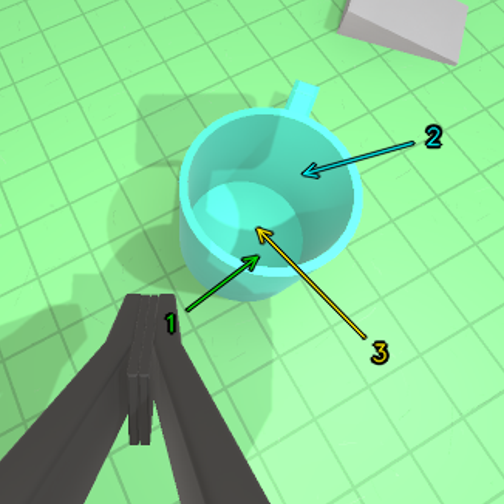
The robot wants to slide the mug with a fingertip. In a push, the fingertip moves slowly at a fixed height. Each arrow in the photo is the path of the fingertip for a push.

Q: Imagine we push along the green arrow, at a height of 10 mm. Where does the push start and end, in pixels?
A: From (187, 310) to (257, 257)

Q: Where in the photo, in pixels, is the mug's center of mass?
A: (256, 209)

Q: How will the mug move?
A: It slides, and turns counterclockwise by about 25° (seen from above).
